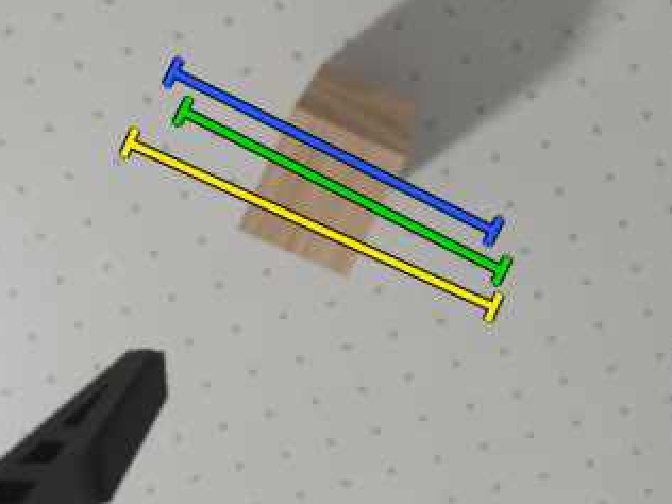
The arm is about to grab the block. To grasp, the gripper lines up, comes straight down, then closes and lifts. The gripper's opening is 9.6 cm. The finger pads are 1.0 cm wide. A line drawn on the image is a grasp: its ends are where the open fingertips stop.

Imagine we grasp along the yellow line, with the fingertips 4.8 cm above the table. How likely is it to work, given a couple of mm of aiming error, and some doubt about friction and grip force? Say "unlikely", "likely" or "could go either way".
unlikely
